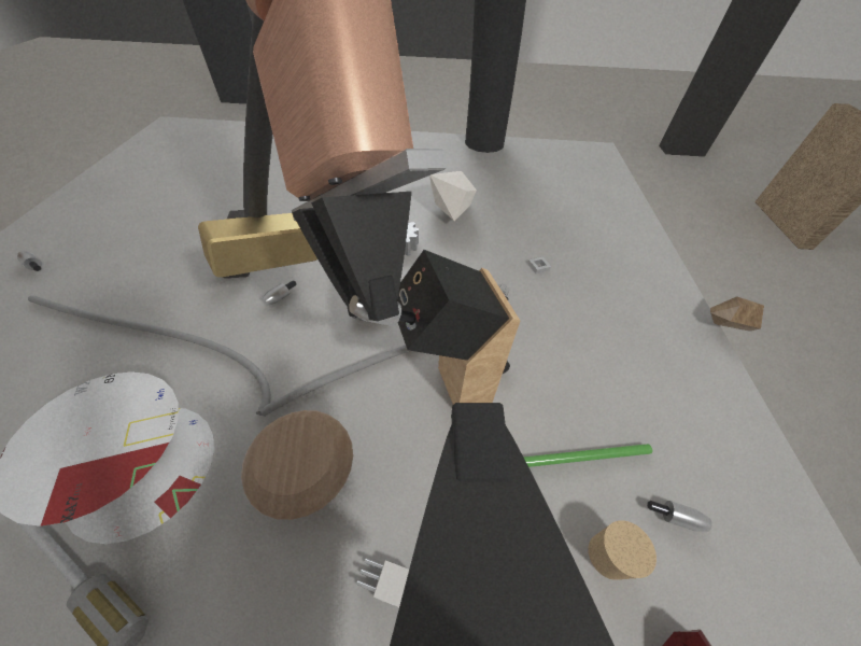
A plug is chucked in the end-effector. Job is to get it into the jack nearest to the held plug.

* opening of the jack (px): (412, 319)
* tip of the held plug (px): (412, 318)
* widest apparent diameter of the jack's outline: 12 px
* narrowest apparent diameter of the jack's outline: 7 px
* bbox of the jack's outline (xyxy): [408, 313, 416, 325]
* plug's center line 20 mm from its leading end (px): (377, 309)
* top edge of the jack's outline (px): (413, 313)
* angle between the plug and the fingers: 64.2°
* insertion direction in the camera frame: [0.78, 0.17, 0.61]
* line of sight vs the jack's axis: 55.4°
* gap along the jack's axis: 2.8 mm
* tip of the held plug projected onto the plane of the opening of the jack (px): (416, 319)
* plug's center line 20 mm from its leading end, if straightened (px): (377, 309)
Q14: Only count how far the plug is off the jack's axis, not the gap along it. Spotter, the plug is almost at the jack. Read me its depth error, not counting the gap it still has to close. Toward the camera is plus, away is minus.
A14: +3.9 mm
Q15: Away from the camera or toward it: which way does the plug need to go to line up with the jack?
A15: away
